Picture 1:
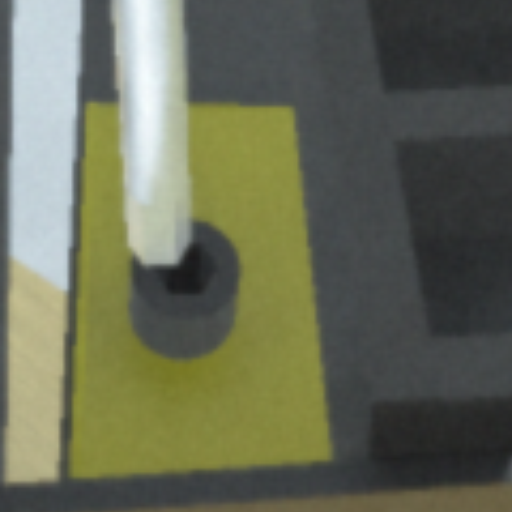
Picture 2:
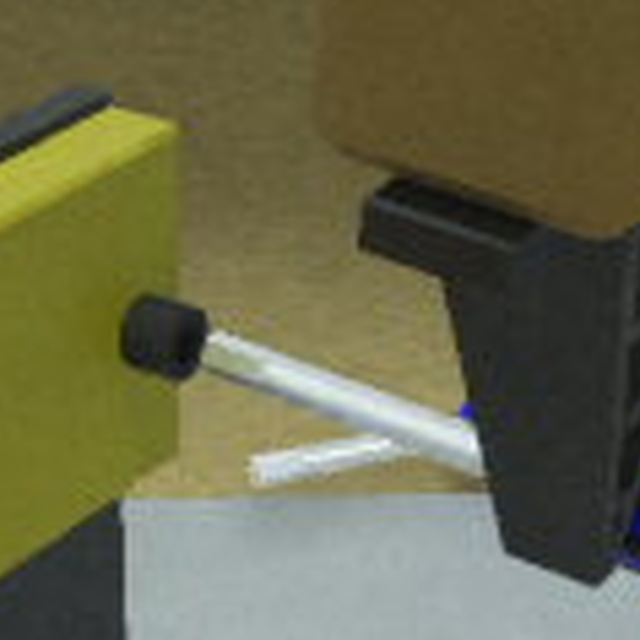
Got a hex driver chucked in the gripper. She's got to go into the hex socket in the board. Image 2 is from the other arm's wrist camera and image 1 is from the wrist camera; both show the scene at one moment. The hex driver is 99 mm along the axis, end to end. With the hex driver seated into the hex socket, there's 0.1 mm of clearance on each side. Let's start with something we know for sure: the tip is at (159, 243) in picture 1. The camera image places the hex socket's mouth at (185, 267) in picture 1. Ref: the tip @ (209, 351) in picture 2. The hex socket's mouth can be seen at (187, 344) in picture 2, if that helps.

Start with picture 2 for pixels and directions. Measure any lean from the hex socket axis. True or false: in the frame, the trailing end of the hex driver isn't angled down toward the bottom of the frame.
False
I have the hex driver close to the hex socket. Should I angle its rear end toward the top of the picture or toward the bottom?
Top
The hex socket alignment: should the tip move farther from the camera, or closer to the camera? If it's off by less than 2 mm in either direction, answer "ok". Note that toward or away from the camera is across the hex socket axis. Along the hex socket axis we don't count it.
closer
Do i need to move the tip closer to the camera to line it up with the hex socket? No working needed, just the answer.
yes
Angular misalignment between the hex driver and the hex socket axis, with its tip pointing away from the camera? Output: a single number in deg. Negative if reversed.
-6
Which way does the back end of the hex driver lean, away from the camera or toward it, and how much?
Away from the camera, 6 degrees.
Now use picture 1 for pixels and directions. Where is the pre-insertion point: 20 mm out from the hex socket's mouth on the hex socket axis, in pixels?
(193, 152)
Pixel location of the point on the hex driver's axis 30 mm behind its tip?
(149, 32)
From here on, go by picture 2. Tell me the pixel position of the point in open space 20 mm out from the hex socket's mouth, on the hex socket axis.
(308, 382)
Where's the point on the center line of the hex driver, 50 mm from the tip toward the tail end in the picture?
(530, 471)
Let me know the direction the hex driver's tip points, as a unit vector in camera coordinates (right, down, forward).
[-0.85, -0.40, 0.35]
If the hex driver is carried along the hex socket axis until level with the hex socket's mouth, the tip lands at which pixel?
(198, 347)
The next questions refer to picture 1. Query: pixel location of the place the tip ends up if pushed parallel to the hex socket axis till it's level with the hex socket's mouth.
(159, 253)
